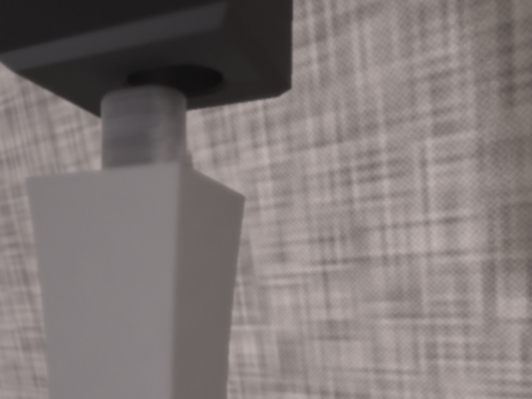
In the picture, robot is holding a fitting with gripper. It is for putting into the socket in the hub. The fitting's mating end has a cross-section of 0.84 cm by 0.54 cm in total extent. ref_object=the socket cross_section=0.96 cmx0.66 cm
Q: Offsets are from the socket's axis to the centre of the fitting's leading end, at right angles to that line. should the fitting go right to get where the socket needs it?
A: yes

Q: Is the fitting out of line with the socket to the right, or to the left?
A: left
